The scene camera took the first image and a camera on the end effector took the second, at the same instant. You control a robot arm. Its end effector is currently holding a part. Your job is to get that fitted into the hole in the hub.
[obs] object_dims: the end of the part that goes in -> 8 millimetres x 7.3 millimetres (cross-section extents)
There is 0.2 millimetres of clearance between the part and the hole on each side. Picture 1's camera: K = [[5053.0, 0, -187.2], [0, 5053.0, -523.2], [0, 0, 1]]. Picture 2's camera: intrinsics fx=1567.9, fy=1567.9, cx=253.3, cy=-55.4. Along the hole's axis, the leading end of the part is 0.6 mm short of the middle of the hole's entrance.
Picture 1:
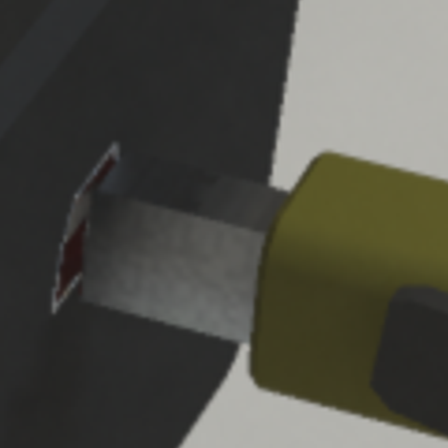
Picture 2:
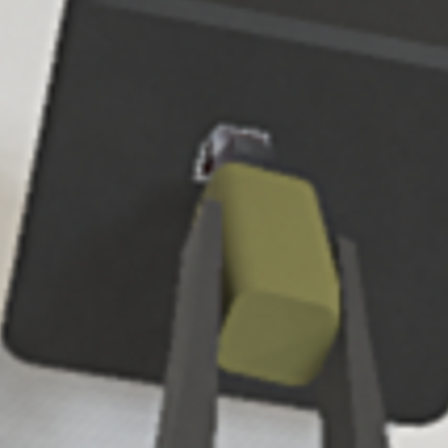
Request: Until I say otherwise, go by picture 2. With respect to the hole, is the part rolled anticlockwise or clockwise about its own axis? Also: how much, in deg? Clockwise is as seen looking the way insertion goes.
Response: Clockwise, 7.0 degrees
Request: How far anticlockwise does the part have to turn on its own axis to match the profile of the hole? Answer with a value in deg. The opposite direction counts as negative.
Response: +7.0
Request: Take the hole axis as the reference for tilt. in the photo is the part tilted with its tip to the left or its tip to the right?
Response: left
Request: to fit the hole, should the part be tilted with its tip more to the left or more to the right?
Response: right
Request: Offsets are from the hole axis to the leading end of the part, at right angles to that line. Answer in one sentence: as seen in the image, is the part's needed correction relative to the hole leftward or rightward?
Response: Its needed correction is leftward.
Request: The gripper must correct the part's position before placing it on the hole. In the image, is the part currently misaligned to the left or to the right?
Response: To the right
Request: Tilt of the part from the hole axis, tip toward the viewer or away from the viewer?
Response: Away
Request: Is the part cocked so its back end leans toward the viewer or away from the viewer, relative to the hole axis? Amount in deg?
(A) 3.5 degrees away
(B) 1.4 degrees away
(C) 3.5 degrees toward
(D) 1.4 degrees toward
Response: C
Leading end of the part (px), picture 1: (103, 218)
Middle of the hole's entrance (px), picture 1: (87, 221)
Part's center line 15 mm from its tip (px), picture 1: (330, 278)
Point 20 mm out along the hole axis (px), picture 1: (384, 333)
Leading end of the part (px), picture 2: (244, 163)
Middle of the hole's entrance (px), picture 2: (236, 157)
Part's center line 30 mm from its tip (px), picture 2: (268, 293)
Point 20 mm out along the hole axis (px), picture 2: (237, 248)
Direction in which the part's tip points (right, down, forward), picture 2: [-0.10, -0.36, 0.93]
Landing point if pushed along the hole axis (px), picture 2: (244, 160)
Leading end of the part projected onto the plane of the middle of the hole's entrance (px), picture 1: (94, 215)
